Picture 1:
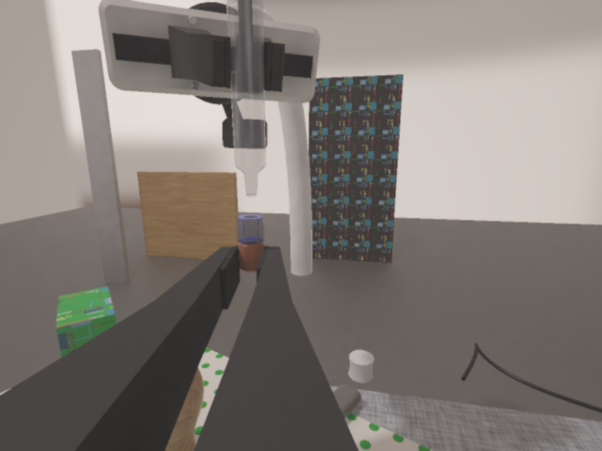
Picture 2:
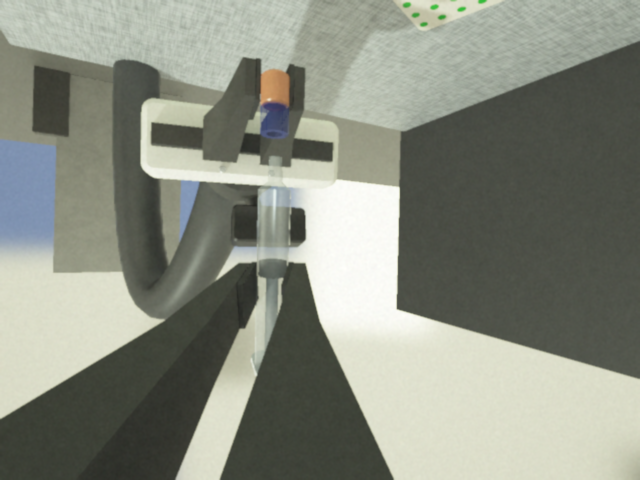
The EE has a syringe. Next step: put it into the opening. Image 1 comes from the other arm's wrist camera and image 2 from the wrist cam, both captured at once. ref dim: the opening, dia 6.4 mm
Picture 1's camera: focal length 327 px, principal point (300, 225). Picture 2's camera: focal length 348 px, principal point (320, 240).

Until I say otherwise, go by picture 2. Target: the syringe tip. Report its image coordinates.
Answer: (275, 156)
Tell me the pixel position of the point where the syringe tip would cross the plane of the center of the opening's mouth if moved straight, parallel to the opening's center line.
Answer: (276, 133)
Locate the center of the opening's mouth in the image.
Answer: (274, 134)
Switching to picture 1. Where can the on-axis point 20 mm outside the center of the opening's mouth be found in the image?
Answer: (249, 170)
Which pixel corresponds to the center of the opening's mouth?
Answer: (250, 216)
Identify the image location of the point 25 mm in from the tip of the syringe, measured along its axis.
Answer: (249, 135)
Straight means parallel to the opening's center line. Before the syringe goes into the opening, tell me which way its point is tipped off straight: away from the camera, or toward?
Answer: Away
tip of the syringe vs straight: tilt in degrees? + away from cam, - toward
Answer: +8°
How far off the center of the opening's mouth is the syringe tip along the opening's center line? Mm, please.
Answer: 9.2 mm
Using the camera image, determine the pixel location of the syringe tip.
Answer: (251, 195)
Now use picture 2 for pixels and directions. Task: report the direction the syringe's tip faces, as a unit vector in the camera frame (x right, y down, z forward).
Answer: [0.04, -0.99, -0.12]
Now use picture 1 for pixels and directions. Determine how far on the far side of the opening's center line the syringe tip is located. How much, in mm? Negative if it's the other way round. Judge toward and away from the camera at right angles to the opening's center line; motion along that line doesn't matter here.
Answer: 1.1
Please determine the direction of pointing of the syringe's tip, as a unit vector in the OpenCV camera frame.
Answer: [-0.02, 0.94, 0.34]
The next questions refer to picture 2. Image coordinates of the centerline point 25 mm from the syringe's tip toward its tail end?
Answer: (274, 220)
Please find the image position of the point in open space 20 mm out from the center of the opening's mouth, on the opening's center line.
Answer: (273, 184)
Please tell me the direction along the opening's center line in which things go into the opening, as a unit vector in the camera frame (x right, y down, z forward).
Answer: [0.02, -1.00, 0.02]
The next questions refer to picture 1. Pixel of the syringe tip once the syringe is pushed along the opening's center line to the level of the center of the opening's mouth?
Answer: (252, 216)
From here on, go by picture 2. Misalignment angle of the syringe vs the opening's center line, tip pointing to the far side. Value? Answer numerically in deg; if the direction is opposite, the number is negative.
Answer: -8
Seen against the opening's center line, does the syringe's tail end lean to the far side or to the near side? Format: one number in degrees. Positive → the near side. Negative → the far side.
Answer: -8
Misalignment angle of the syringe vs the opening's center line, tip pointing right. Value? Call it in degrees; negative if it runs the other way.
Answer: 0
